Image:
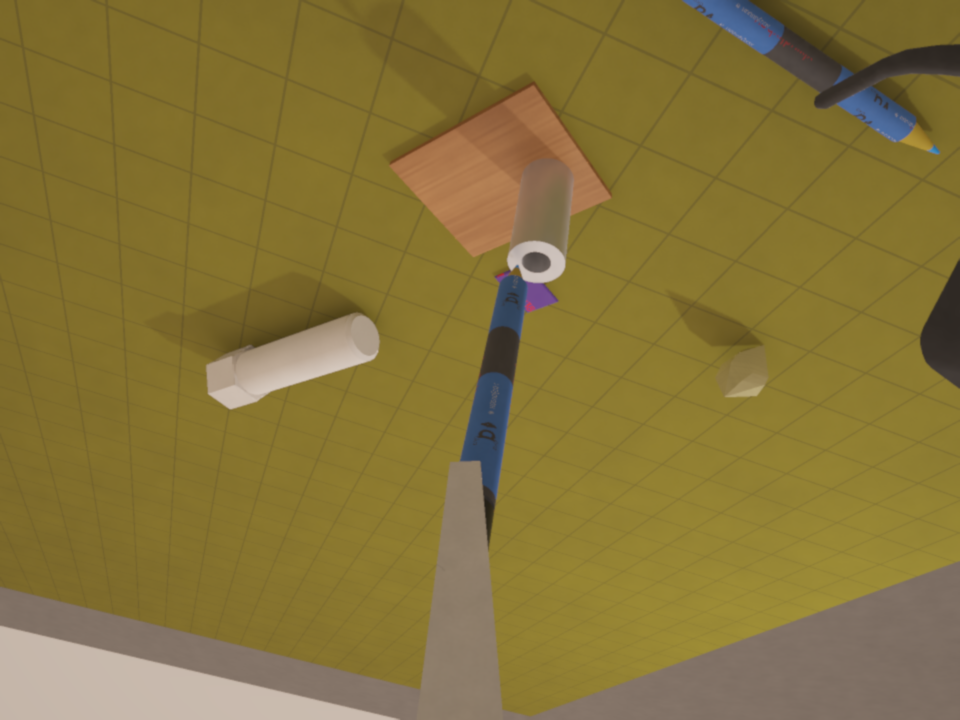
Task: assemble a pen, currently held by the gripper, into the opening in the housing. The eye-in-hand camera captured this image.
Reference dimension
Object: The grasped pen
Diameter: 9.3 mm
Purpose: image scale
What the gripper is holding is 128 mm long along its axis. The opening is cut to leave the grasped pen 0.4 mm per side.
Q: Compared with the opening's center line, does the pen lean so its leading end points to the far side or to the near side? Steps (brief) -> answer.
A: If it were straight, the pen would be seen about 45° from end-on
It's seen about 26° from end-on
Its rear end leans 45 - 26 = 19° to the near side, so its leading end points to the far side
=> far side
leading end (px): (517, 265)
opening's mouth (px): (536, 262)
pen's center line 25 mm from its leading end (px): (510, 300)
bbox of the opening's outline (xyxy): [521, 251, 551, 273]
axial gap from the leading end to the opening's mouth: 1.8 mm
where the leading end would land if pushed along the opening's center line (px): (518, 261)
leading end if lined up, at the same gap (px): (535, 266)
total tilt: 20 degrees
